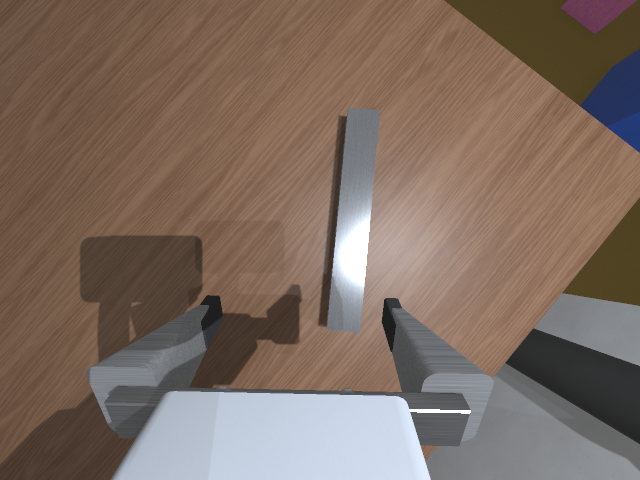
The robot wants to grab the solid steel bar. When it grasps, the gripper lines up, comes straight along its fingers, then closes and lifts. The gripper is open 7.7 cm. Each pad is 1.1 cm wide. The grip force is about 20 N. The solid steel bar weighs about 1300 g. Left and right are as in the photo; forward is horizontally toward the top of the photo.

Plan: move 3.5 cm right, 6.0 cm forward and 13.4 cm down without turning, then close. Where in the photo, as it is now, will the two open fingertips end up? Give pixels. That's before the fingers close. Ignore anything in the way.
[309, 219] and [386, 220]

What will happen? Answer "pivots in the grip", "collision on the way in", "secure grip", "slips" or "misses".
secure grip

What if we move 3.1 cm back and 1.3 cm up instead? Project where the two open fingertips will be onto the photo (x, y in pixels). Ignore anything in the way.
[209, 387] and [390, 391]

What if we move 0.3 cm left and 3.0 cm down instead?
[236, 297] and [366, 299]

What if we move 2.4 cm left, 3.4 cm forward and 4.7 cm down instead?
[213, 241] and [329, 243]

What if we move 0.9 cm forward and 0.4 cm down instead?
[225, 288] and [380, 291]
